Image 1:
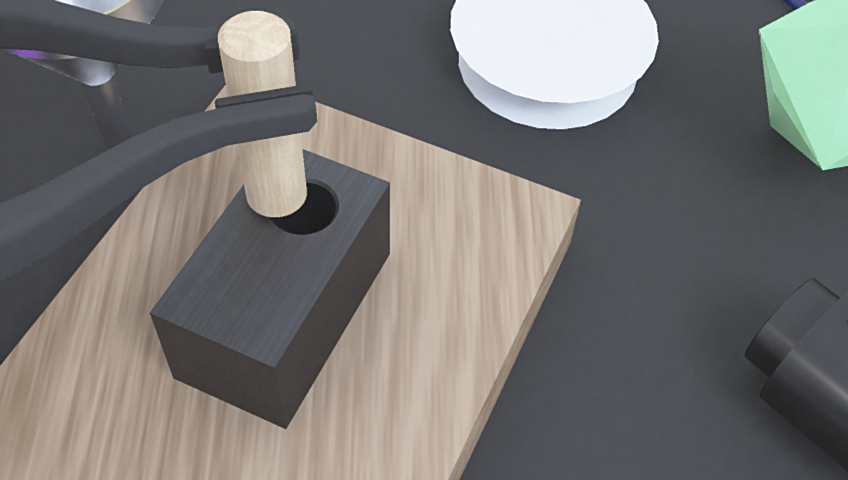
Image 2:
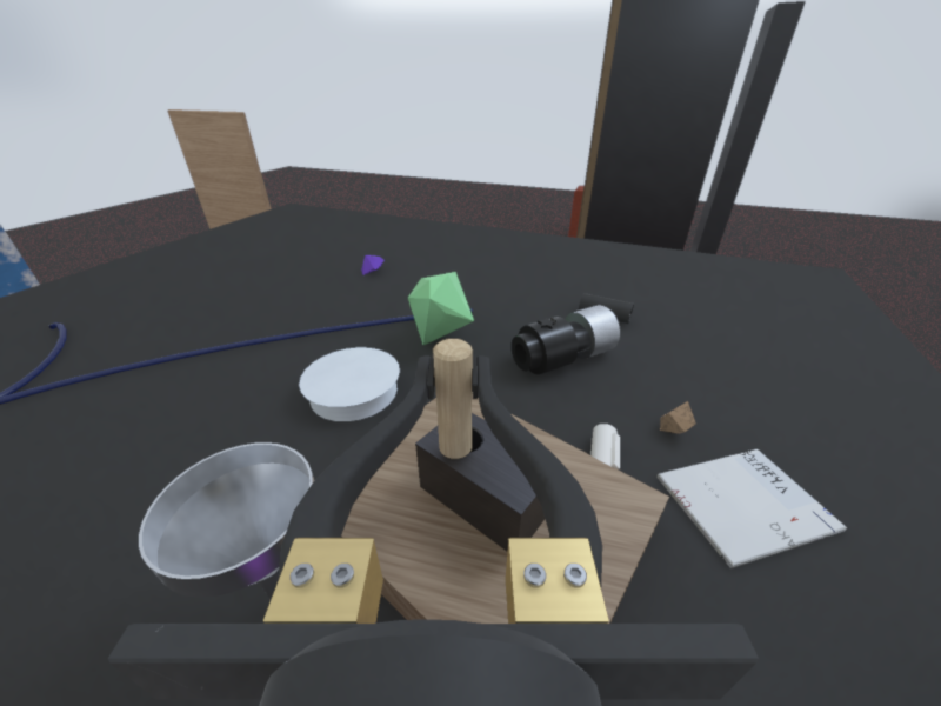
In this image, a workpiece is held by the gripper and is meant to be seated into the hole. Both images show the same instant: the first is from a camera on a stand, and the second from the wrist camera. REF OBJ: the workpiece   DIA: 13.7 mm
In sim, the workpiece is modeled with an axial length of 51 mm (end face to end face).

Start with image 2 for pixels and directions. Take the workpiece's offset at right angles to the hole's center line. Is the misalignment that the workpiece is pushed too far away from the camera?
No
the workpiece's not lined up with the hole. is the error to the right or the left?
to the left
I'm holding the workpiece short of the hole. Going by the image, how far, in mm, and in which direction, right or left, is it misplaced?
4.1 mm, left
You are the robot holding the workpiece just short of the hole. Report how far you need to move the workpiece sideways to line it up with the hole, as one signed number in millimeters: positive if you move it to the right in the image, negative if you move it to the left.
+4.1 mm
